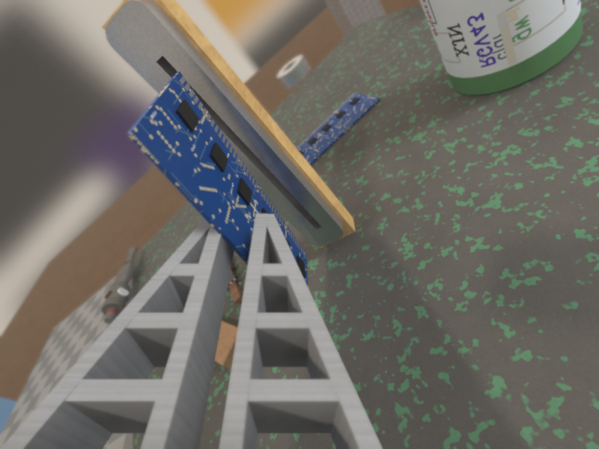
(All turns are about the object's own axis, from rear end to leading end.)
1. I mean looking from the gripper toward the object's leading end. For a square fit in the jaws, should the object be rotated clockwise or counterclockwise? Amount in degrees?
25.9° clockwise
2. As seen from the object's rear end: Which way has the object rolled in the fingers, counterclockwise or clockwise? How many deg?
25.9° counterclockwise
